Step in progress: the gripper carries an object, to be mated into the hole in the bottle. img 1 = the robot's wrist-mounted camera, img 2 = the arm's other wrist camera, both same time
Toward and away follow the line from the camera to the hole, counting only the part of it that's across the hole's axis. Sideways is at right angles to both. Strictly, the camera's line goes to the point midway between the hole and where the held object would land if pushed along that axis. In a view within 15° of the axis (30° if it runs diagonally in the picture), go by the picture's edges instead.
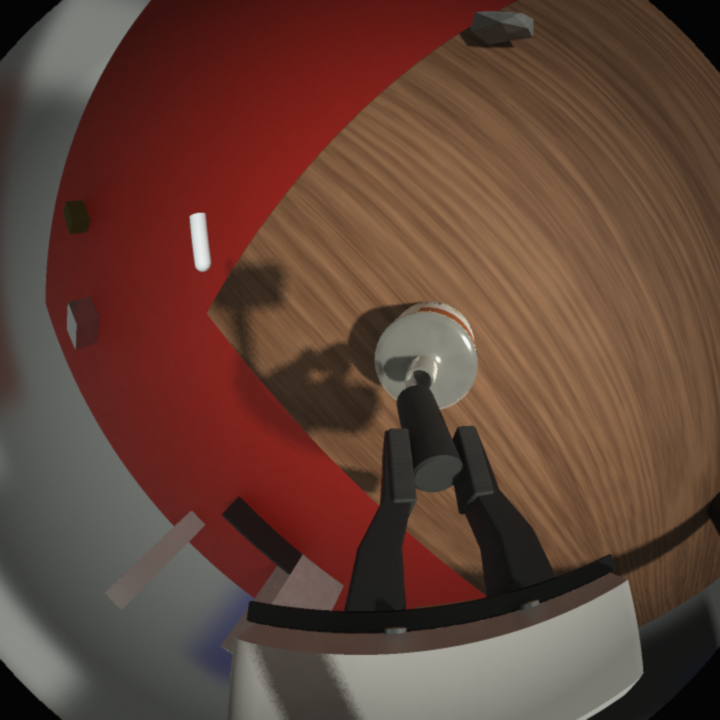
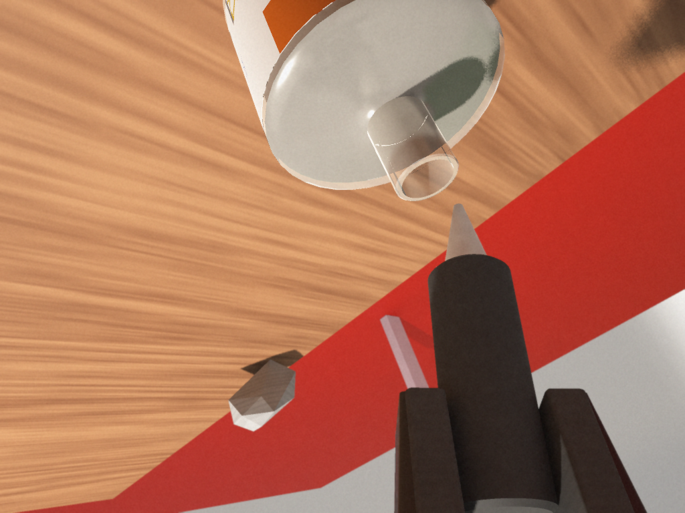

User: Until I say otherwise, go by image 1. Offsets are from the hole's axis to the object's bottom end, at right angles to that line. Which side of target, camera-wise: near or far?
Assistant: Near.
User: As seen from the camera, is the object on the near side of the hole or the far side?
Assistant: near
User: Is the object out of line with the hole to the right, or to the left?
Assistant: left
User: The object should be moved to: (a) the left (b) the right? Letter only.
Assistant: b
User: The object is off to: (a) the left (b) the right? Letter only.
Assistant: a
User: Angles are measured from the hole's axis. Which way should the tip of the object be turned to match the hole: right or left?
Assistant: Right
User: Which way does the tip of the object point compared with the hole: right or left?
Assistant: Left
